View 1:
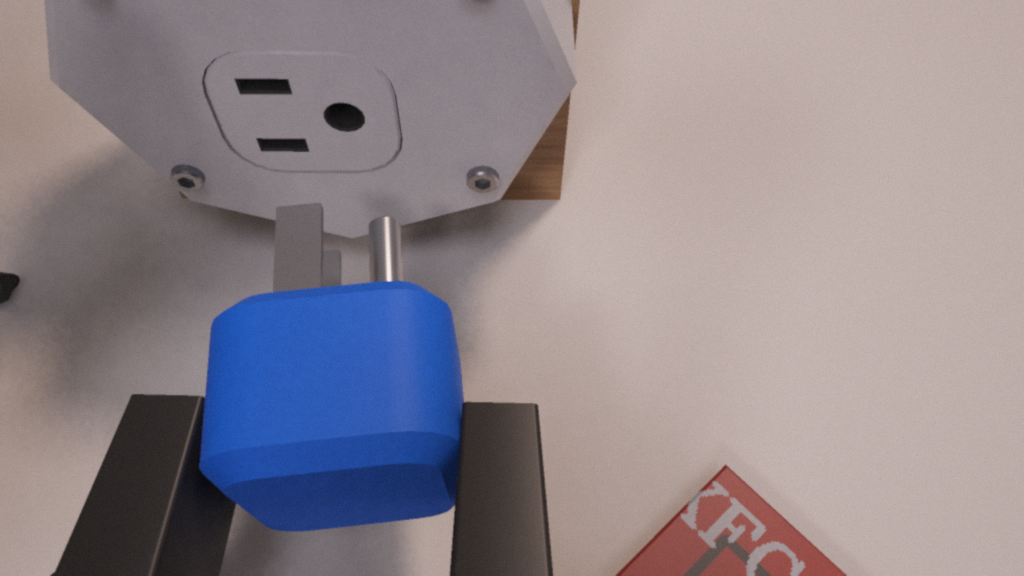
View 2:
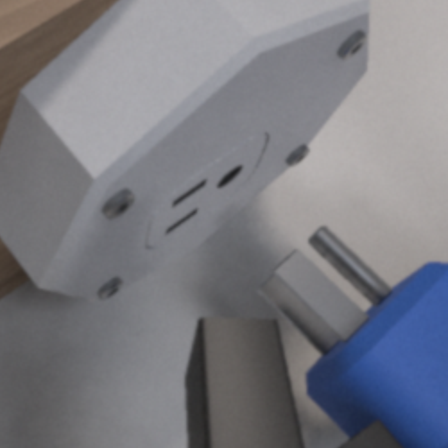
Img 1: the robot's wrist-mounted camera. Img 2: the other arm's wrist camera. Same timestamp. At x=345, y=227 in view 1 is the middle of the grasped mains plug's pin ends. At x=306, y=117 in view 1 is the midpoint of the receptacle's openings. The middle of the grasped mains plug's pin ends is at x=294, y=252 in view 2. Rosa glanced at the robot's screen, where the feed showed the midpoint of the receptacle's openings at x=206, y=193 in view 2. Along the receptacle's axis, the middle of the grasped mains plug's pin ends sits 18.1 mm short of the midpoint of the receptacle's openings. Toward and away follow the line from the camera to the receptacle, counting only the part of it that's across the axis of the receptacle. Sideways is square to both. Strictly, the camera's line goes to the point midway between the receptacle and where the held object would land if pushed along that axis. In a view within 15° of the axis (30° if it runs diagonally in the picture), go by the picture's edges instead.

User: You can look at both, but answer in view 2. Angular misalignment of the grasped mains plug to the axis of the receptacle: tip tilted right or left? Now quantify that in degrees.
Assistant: 4 degrees left
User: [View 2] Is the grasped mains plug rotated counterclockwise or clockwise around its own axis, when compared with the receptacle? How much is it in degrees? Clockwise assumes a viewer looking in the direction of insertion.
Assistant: 2 degrees counterclockwise
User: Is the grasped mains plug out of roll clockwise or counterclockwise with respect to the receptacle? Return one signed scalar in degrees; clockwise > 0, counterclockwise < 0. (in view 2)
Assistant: -2
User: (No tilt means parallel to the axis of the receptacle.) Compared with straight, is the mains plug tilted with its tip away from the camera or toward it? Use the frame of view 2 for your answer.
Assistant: It's tilted with its tip toward the camera.
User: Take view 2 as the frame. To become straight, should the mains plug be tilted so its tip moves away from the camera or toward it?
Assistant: It should be tilted so its tip moves away from the camera.
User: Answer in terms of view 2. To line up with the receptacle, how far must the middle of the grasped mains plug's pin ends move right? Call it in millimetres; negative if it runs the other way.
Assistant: -5
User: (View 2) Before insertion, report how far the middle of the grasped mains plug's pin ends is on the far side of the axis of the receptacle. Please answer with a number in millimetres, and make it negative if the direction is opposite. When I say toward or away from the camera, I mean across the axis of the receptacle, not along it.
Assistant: 7
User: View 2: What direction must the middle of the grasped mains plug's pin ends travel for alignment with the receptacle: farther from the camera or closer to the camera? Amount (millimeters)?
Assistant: 7 mm closer
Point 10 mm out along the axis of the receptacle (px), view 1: x=297, y=165
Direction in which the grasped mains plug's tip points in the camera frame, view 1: [-0.11, -0.87, 0.48]
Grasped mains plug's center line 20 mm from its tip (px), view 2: x=374, y=329
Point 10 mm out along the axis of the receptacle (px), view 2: x=241, y=232
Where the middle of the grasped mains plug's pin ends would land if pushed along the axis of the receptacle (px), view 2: x=231, y=183
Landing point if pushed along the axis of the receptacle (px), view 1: x=357, y=136
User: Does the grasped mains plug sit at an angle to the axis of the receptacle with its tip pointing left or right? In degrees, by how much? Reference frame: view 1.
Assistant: 7 degrees left
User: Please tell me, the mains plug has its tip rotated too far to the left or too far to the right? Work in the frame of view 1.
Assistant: Too far to the left.
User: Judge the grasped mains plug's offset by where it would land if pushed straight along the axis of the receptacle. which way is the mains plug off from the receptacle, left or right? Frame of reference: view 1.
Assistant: right
